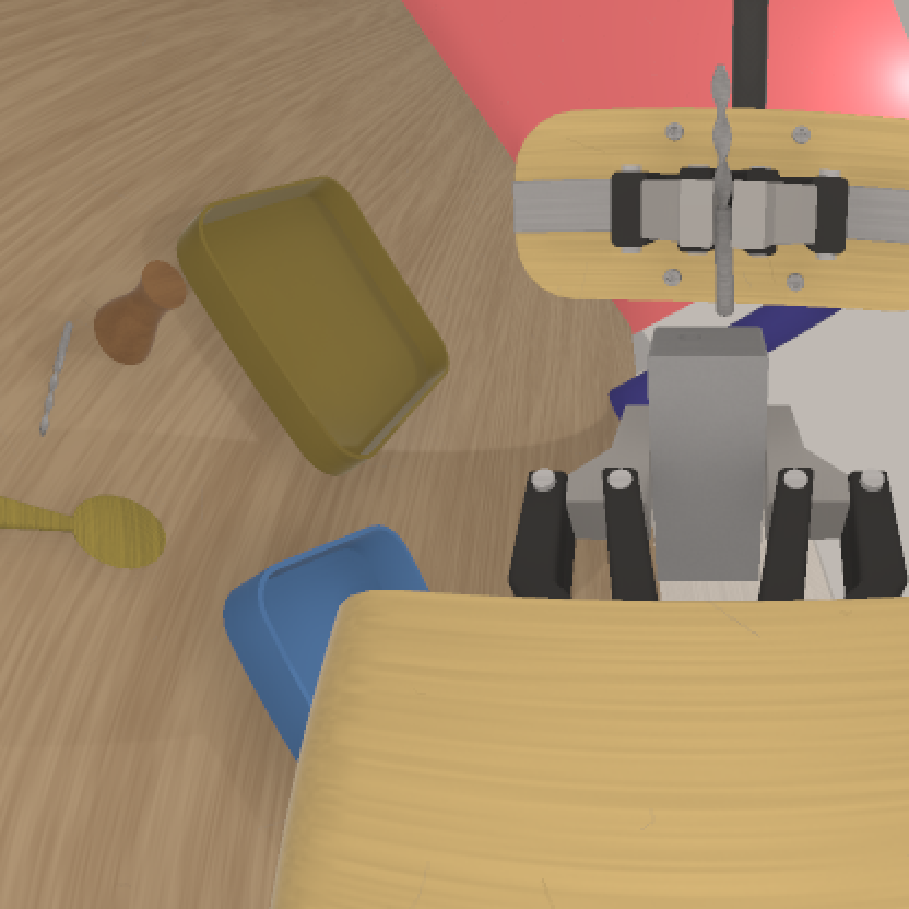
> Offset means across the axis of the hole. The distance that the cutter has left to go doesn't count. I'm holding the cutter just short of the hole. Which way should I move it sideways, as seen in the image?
Left.
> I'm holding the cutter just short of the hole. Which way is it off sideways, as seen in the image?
Right.
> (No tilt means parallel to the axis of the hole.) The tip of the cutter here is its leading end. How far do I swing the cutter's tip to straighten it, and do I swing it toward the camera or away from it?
7°, toward the camera
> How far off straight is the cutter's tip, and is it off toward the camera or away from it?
7°, away from the camera
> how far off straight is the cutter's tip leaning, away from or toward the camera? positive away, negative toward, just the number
+7°
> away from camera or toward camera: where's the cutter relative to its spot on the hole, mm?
away from camera, 4.0 mm
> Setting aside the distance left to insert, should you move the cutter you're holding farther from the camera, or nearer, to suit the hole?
Nearer
